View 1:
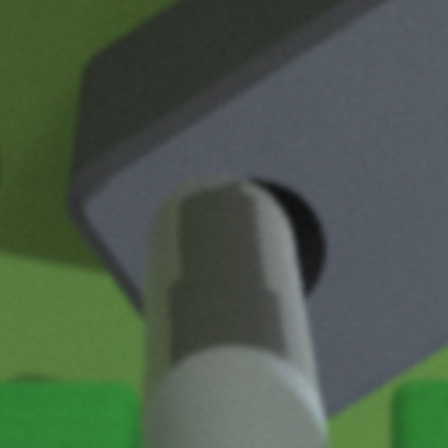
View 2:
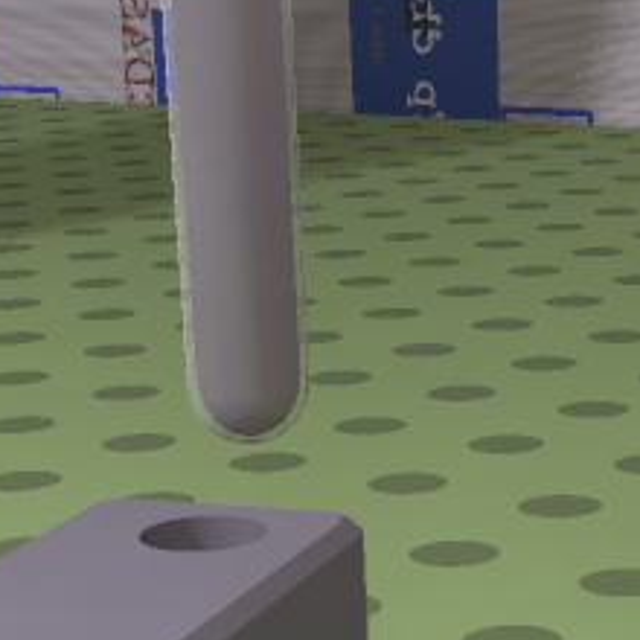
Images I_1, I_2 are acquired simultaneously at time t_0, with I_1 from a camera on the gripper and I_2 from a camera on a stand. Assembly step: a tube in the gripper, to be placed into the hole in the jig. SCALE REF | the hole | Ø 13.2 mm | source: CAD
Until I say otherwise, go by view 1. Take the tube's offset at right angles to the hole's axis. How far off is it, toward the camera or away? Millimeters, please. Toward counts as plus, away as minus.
+5 mm
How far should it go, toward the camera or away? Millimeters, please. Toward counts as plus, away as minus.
-5 mm
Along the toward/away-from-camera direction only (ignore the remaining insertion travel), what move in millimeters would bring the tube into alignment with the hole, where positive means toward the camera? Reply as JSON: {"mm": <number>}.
{"mm": -5}
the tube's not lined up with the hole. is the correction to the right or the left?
to the right
